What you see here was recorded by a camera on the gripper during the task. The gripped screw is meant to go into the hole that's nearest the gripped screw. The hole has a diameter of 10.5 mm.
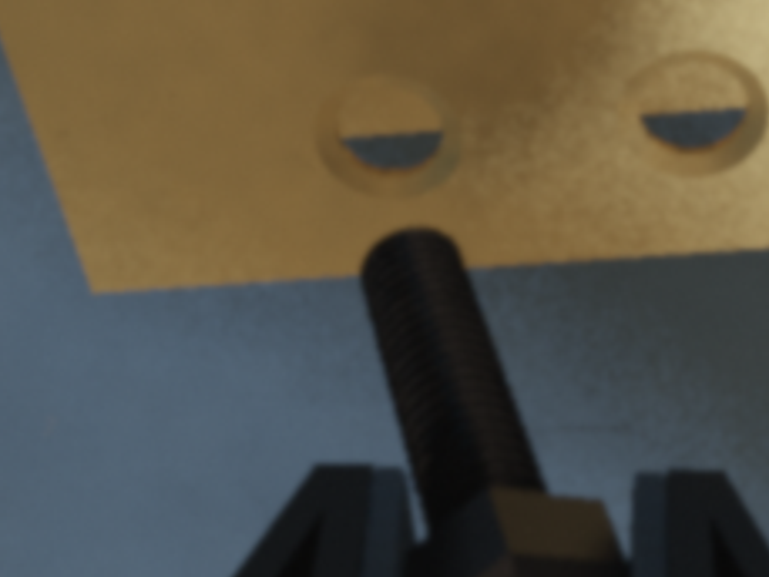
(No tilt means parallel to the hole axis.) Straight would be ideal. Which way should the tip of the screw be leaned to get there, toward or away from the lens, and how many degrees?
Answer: Toward the lens, 5°

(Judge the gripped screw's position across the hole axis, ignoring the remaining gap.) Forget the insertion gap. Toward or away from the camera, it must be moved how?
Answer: Toward the camera

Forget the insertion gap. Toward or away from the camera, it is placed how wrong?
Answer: Too far away from the camera

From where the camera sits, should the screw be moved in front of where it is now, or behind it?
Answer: in front

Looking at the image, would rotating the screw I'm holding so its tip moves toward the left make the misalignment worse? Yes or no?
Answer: Yes

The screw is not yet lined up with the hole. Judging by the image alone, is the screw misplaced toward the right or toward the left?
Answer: Toward the right

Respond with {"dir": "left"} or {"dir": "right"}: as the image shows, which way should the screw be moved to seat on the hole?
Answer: {"dir": "left"}

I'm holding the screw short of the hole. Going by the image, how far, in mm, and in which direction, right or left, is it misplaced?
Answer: 4.4 mm, right
